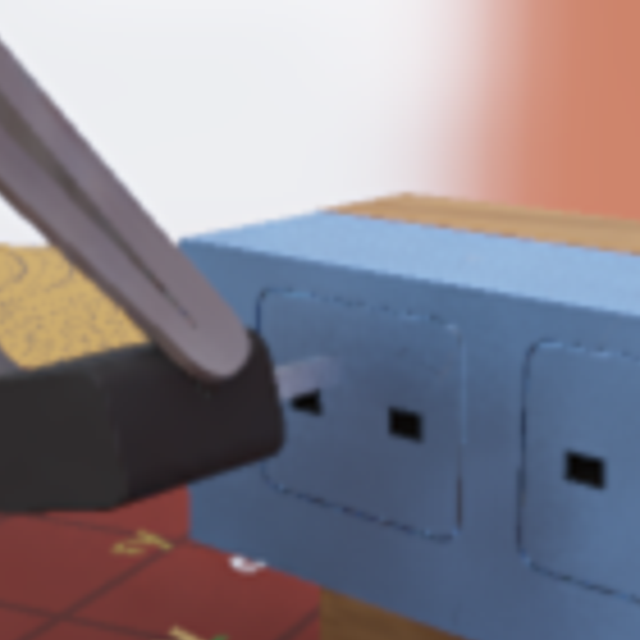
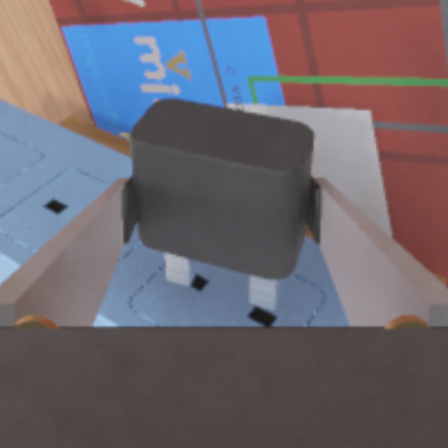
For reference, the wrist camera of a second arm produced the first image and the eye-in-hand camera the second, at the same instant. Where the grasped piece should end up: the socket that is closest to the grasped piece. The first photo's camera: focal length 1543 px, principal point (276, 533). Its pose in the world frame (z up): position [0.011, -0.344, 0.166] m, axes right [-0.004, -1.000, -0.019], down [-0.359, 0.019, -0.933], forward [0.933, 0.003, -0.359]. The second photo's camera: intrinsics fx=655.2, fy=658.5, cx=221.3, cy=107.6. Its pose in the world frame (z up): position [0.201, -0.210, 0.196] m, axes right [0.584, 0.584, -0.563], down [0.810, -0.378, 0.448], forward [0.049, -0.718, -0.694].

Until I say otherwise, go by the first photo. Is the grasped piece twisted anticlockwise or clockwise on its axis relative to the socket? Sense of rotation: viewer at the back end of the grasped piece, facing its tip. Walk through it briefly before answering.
Across its tip, its midline runs from (277, 362) to (282, 387)
Matched to the socket, that would run from (280, 362) to (280, 387)
So it's rolled about 15° anticlockwise
Final answer: anticlockwise

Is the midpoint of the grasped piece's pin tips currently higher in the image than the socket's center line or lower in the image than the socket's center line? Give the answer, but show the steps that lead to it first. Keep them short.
Tip at (280, 375), socket at (354, 411)
Gap along the axis ≈ 13.3 mm
Pushed straight in, it lands at (337, 358)
Its miss has a component of 55.8 px toward the top of the picture
Scale that way ≈ 6.18 px/mm
Offset = 55.8 / 6.18 = 9.0 mm
Final answer: higher

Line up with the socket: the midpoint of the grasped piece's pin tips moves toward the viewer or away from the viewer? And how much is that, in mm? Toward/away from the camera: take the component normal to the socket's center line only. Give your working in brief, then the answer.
The first photo: tip at (280, 375), socket at (354, 411)
The second photo: tip at (221, 290), socket at (227, 298)
Let g be the gap along the axis, d the offset away from the first photo's camera, and s the offset downward in the first photo
s ≈ -9.0 mm
In the first photo it looks 9.3 mm out along the axis: 0.7 g + 0.71 d + 0.02 s = 9.3
In the second photo it looks -1.5 mm across the axis (right is positive): 0.98 d + 0.19 s = -1.5
Solving: g = 13.3 mm, d = 0.2 mm
Final answer: toward, 0.2 mm

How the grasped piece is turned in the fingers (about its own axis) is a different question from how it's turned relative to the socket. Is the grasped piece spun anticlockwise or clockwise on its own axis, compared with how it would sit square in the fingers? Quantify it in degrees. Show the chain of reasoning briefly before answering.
Across its tip, its midline runs from (277, 362) to (282, 387)
Square in the fingers, that would run from (275, 363) to (285, 386)
So it's rolled about 19° clockwise
Final answer: clockwise, 19°
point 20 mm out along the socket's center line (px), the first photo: (267, 439)
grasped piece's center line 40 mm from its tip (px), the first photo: (78, 432)
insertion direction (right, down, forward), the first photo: [0.70, -0.27, 0.66]
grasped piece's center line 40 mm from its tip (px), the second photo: (221, 162)
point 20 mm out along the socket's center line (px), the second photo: (228, 244)
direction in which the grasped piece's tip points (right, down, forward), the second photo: [0.00, 0.84, 0.54]
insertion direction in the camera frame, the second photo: [0.00, 0.84, 0.54]
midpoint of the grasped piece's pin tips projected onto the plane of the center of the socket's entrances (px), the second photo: (221, 325)

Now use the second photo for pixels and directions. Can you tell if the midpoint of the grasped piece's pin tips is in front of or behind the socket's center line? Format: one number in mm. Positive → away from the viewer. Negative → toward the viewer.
-8.9
